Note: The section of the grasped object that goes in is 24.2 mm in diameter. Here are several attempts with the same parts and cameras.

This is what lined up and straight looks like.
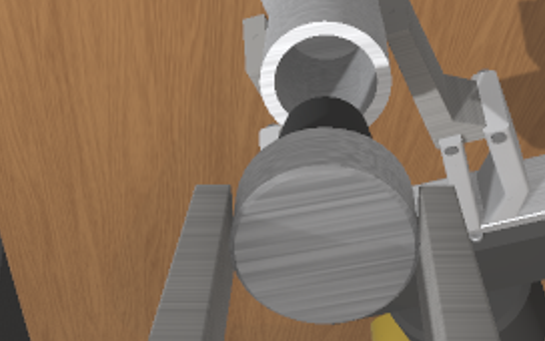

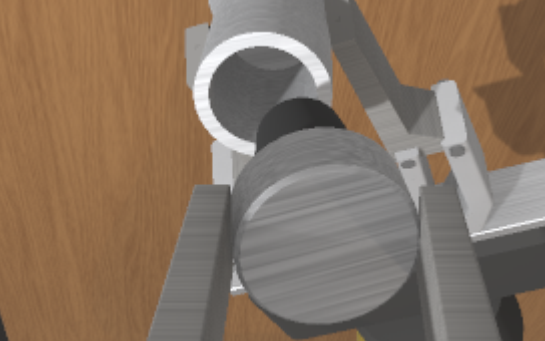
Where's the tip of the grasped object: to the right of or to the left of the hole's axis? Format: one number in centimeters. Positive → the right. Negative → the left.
0.90
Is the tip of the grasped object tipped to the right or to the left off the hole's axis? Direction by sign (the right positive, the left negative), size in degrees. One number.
-9
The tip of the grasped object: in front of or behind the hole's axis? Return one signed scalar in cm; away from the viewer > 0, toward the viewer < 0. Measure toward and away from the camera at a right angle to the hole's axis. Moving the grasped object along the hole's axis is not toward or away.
0.13
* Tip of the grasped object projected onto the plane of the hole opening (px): [301, 105]

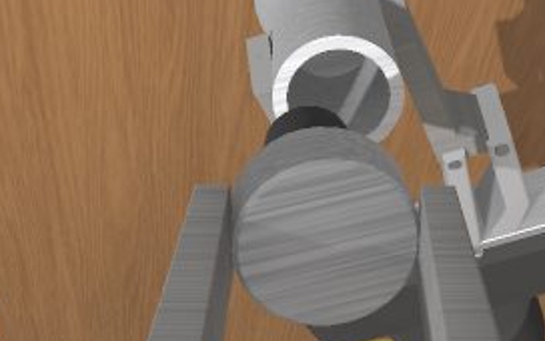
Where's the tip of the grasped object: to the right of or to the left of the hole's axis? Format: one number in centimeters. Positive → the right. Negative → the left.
-0.82
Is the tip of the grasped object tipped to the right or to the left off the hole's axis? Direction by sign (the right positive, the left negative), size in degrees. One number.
-3
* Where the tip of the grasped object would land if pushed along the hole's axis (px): [304, 100]

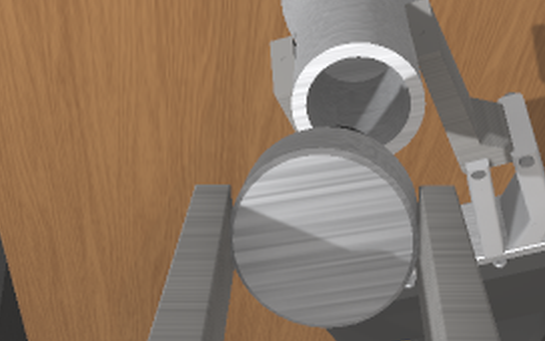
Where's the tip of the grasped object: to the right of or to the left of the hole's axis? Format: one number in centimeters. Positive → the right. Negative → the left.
-0.49
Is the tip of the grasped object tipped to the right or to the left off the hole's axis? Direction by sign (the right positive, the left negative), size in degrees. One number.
4
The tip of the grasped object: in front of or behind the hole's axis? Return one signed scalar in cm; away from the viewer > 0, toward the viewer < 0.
0.45
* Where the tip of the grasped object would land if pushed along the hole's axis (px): [338, 123]

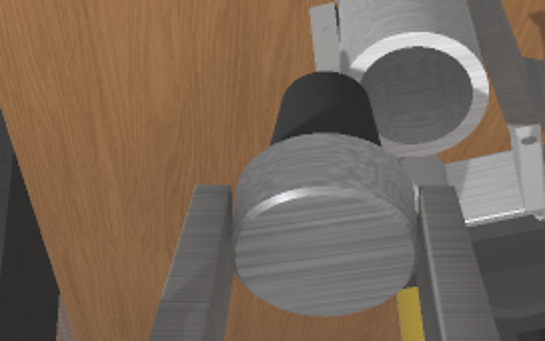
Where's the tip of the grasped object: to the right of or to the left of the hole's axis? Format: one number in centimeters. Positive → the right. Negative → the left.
-1.90
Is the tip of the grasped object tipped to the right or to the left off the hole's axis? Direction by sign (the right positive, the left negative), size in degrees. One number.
1
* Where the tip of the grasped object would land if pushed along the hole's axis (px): [325, 99]

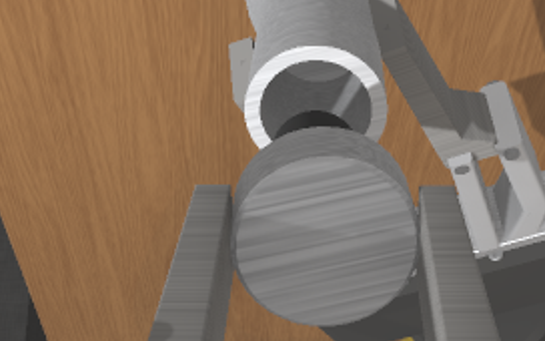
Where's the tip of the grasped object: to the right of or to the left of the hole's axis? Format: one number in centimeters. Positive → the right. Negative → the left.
0.00
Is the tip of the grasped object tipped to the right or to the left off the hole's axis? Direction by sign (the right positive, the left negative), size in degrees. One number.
-3
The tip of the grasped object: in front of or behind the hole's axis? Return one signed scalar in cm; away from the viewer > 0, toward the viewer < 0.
0.60
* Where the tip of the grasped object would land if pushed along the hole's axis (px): [315, 135]

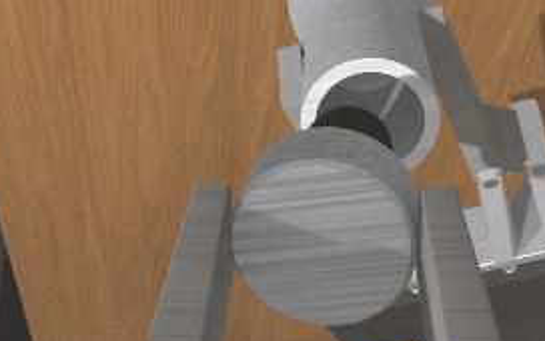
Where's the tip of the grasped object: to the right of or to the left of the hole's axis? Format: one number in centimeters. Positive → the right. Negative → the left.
-0.50
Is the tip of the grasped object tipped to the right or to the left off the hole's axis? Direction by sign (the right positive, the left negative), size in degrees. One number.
8
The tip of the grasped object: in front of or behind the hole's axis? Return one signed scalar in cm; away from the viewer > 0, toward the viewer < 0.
-0.04
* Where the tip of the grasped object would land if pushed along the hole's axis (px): [348, 121]

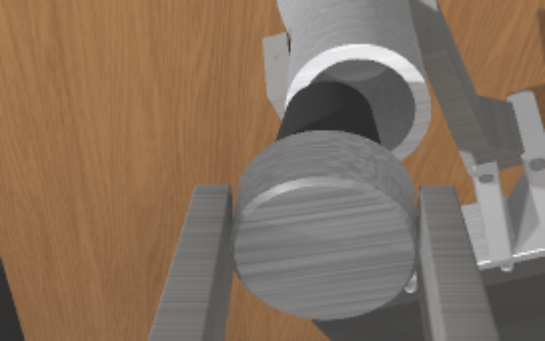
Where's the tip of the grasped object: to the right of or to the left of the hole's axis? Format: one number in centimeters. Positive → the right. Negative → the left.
-0.63
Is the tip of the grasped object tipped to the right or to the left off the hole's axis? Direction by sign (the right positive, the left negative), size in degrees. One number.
1
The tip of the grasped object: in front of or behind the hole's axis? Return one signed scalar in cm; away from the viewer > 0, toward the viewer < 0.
-0.03
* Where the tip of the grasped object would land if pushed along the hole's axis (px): [329, 110]
